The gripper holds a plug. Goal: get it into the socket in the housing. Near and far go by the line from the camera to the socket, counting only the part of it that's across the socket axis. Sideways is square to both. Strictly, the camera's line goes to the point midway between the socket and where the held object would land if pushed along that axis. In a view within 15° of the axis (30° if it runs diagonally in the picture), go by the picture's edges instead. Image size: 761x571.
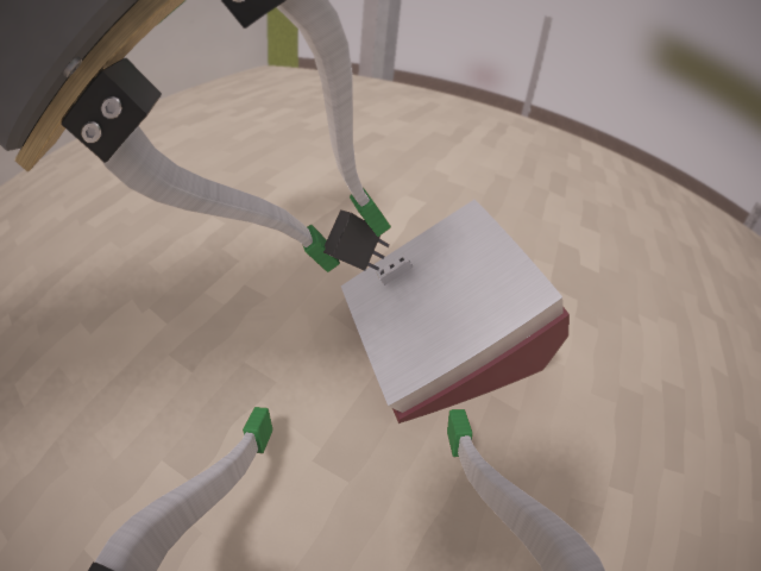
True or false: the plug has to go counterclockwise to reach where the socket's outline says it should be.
False.

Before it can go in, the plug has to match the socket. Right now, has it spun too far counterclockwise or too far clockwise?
counterclockwise

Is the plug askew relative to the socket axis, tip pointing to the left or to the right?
right

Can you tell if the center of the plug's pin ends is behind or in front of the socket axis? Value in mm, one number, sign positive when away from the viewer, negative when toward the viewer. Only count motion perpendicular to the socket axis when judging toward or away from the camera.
-3

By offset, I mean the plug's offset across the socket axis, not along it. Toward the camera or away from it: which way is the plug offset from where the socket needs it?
Toward

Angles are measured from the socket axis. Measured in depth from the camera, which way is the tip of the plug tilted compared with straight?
Away from the camera

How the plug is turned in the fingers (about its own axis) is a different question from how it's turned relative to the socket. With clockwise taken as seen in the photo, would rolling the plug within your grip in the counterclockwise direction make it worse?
Yes
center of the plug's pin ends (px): [382, 257]
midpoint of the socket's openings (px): [391, 265]
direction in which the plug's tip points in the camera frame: [0.55, 0.23, 0.80]
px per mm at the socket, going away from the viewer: 1.7
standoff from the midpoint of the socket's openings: 11 mm
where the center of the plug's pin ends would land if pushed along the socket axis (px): [394, 271]
